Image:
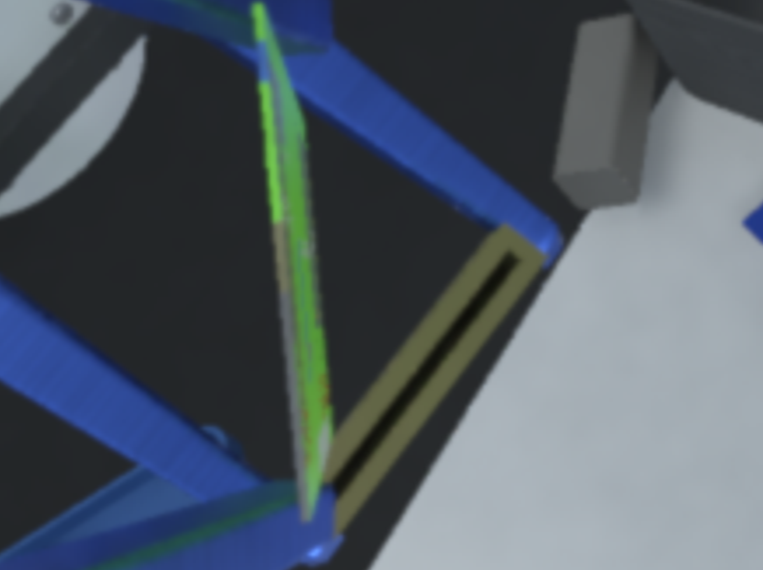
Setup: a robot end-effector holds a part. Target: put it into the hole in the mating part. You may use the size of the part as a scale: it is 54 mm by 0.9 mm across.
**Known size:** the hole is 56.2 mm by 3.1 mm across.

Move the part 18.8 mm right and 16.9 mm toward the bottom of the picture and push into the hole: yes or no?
No. Swing the part's rear end 3 degrees toward the top of the picture, pivoting on its leading end. Roll it 43 degrees clockwise, as seen from its rear end. Then make that move, and push it straight in.
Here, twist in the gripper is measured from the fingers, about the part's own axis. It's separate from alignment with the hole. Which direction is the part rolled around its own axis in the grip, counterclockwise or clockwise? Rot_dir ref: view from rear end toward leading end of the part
counterclockwise
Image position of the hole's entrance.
(421, 376)
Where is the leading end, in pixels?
(315, 277)
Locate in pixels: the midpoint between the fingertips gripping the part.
(303, 267)
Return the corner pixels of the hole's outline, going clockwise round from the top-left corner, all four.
(508, 249), (521, 259), (330, 510), (316, 500)
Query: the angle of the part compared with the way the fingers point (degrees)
28 degrees
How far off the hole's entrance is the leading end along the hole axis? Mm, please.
Unclear from nearly end-on: roughly 0 to 13 mm. A look from the side would settle it.
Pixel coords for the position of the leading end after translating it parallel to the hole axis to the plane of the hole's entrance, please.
(316, 281)
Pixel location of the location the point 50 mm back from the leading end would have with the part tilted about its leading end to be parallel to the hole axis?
(306, 248)
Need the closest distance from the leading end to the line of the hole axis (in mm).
25.3 mm
